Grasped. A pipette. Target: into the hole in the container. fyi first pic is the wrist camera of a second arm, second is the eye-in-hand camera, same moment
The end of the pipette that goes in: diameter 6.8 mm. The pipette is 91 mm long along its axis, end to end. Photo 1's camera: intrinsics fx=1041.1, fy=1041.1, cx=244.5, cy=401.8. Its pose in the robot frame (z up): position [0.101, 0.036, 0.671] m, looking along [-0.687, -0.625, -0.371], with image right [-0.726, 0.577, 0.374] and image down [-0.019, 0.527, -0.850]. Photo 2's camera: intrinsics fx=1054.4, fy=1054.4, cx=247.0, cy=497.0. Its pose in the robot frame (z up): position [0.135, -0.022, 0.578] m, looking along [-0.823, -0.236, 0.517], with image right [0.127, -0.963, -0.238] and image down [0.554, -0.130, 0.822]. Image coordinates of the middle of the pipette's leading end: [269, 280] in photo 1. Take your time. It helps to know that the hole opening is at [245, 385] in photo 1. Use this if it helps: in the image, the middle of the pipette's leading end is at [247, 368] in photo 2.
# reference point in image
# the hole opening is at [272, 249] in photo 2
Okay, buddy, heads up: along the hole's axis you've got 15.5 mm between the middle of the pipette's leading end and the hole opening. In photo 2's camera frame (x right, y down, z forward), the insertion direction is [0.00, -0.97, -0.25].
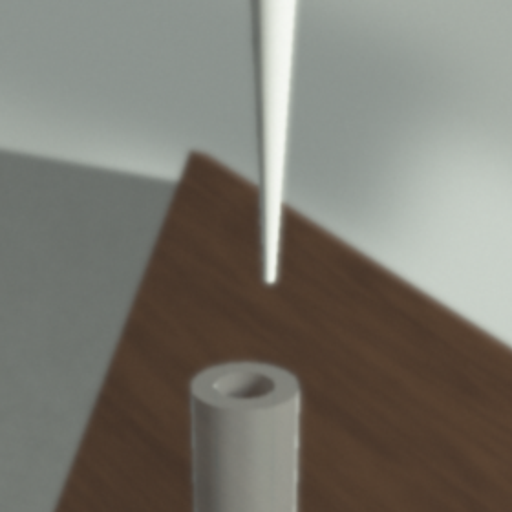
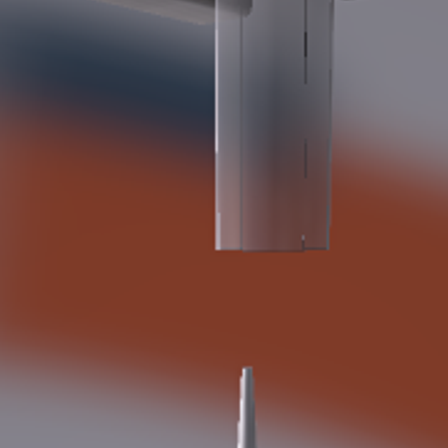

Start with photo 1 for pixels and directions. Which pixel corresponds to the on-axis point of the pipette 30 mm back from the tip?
[271, 31]
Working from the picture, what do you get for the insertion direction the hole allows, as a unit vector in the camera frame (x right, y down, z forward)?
[0.00, 0.89, 0.45]
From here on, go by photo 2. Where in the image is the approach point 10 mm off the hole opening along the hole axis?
[272, 327]
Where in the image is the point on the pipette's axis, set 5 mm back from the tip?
[247, 405]
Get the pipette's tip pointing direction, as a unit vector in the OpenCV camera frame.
[0.00, -0.97, -0.25]
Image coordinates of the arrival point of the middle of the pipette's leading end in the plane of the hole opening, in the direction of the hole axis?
[247, 249]
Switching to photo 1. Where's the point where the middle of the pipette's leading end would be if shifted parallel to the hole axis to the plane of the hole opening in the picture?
[267, 390]
